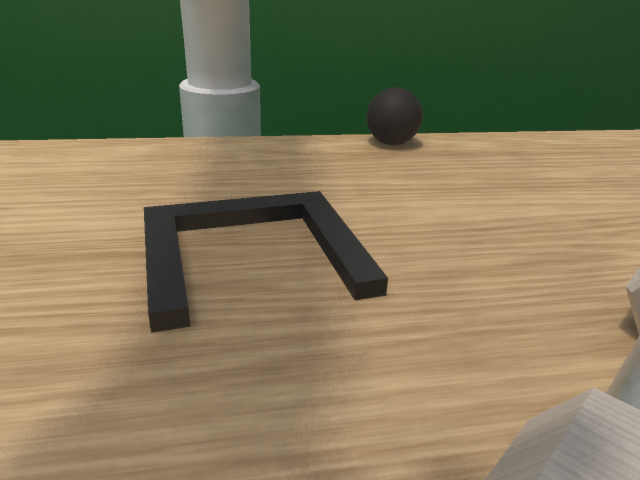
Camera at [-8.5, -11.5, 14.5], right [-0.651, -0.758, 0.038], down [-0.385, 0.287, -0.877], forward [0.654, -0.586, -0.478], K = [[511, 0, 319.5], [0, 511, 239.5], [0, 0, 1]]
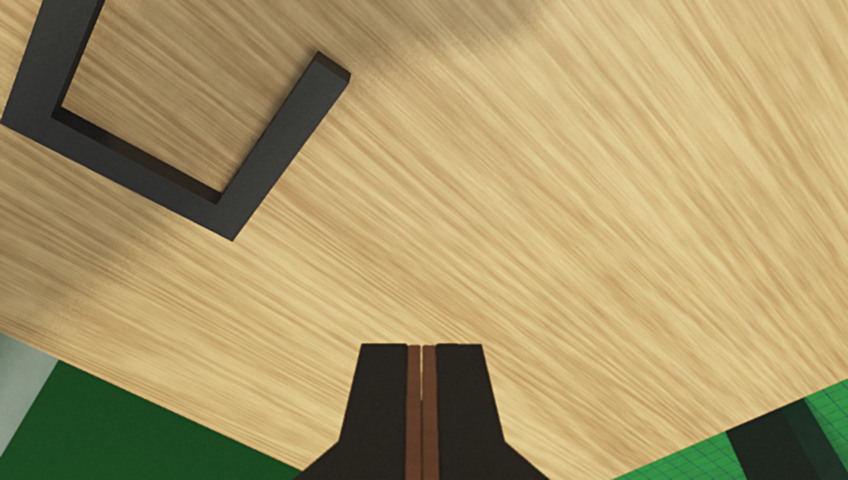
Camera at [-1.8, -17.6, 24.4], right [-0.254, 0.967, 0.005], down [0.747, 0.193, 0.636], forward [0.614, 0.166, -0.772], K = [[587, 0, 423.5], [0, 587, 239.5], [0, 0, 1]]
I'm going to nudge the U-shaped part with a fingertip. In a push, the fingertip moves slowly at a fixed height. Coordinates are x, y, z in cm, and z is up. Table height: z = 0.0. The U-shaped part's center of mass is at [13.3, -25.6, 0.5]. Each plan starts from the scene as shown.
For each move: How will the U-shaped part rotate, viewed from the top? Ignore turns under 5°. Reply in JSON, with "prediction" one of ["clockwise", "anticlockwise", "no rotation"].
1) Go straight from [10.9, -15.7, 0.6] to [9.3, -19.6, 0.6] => {"prediction": "anticlockwise"}
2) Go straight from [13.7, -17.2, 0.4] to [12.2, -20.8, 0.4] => {"prediction": "anticlockwise"}
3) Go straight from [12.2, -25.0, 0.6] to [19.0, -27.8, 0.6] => {"prediction": "no rotation"}
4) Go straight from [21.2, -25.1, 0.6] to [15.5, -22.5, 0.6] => {"prediction": "anticlockwise"}
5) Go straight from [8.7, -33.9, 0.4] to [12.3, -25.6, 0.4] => {"prediction": "clockwise"}
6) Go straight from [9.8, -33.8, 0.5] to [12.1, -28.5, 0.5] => {"prediction": "no rotation"}
